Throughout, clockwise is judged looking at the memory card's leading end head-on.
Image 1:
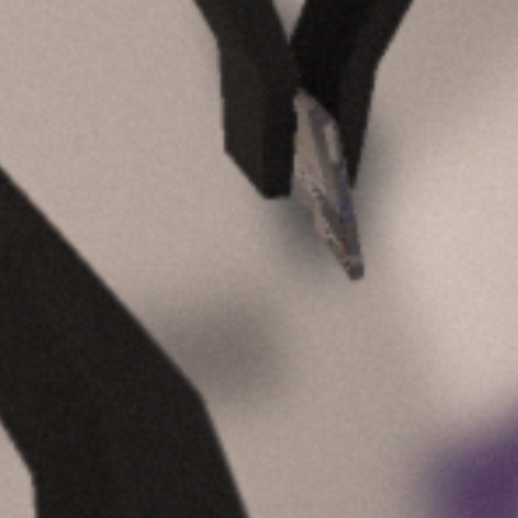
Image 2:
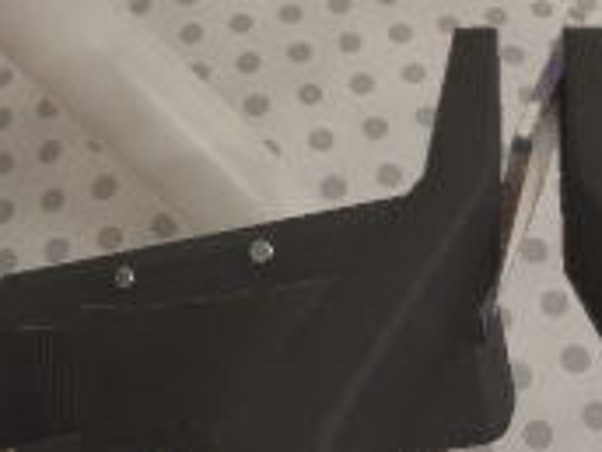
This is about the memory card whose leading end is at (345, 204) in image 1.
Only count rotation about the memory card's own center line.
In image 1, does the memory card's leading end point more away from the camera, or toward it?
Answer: toward
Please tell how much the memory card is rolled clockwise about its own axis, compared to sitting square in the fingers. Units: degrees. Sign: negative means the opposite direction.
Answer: -17.0
